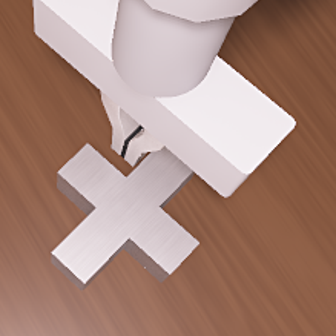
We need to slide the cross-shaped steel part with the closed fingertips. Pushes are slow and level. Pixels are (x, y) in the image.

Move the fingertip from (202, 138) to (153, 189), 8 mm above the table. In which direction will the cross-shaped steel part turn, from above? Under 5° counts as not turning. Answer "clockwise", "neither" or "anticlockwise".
neither
